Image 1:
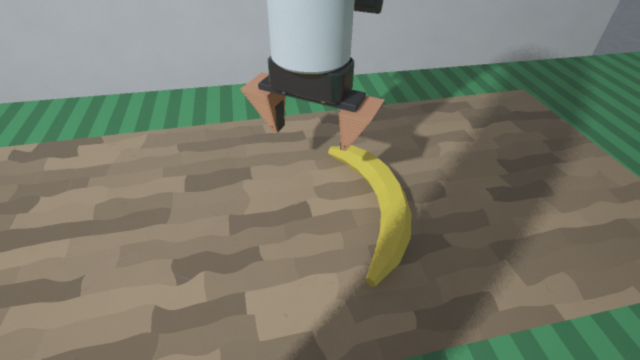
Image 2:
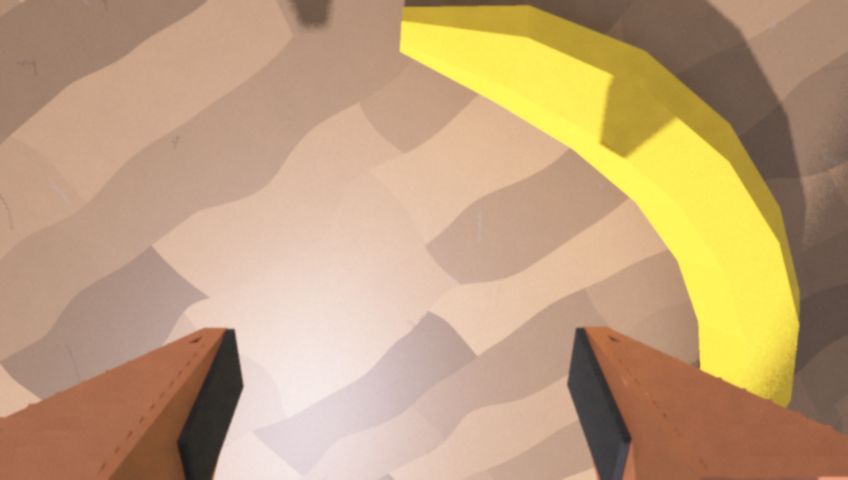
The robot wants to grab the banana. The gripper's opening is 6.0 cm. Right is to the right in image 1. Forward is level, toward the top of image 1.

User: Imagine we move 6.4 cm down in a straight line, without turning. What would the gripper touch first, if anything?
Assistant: The table
